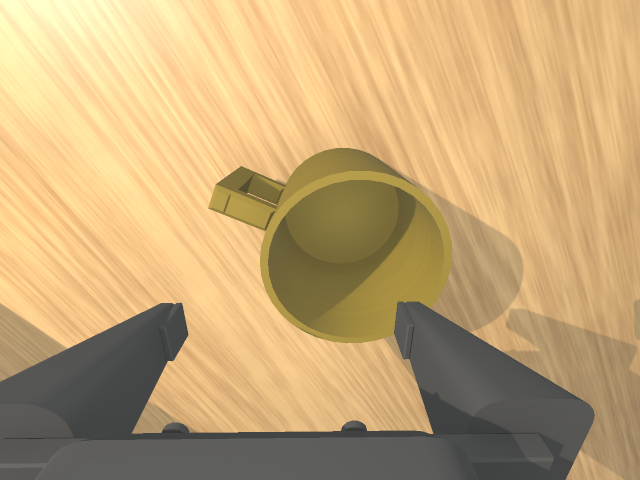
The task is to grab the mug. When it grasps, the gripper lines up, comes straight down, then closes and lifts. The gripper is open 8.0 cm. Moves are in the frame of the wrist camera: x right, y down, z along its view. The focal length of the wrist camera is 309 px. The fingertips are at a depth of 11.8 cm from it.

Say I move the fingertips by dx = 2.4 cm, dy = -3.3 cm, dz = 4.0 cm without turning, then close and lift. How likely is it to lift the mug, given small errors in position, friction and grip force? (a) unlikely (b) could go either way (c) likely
a

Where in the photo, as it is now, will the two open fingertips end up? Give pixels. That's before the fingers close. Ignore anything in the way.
(266, 233) and (423, 232)

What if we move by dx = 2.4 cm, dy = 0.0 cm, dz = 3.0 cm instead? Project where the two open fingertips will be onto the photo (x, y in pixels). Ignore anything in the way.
(264, 302) and (430, 301)

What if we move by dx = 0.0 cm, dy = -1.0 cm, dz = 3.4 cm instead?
(216, 281) and (378, 280)
